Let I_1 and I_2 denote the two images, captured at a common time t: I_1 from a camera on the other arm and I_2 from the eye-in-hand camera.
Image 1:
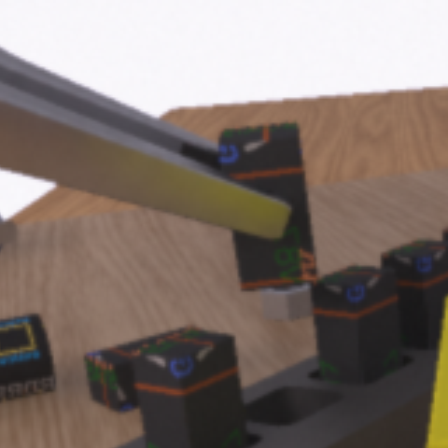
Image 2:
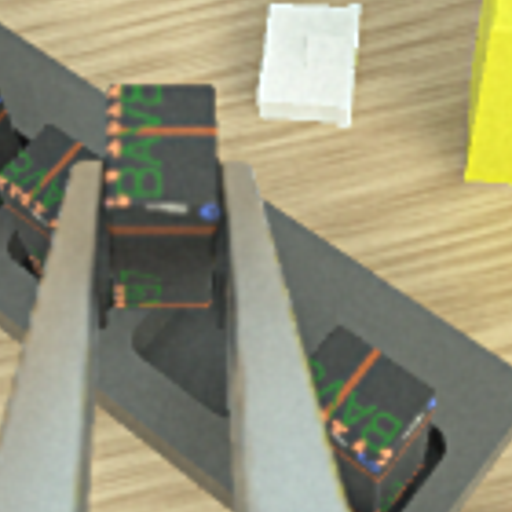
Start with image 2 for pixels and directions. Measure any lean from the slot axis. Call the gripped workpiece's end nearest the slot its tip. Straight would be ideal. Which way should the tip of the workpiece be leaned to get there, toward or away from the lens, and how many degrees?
Toward the lens, 2°

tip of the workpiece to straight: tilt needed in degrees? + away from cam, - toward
-2°

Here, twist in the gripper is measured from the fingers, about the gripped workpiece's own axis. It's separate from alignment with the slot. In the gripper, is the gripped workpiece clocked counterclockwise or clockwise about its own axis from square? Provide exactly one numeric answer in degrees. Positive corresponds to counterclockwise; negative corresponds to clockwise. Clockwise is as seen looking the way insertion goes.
0

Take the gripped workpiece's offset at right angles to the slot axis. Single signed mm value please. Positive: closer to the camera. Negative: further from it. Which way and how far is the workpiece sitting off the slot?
-2.6

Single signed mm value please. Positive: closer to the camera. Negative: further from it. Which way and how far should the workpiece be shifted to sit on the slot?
2.6

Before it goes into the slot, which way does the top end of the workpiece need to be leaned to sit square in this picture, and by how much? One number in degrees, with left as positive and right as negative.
6°

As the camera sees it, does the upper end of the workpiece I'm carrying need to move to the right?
No

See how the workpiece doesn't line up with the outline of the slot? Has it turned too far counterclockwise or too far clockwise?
clockwise

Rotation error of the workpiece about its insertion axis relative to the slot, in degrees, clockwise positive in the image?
+50
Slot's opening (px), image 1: x=286, y=405
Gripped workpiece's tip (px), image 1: x=279, y=277
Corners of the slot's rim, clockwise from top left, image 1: x=219, y=416, x=286, y=384, x=351, y=394, x=286, y=428
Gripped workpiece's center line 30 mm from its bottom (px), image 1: x=259, y=138
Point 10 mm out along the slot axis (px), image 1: x=281, y=360
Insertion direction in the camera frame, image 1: [0.07, 0.95, 0.31]
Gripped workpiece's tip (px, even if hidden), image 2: x=162, y=255
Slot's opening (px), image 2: x=213, y=339
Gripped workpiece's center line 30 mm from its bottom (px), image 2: x=162, y=147
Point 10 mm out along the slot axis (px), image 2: x=208, y=313
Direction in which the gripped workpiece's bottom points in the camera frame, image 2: [0.00, 0.46, 0.89]
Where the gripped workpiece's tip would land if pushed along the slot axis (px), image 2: x=182, y=330
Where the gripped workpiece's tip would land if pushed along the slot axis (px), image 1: x=293, y=396
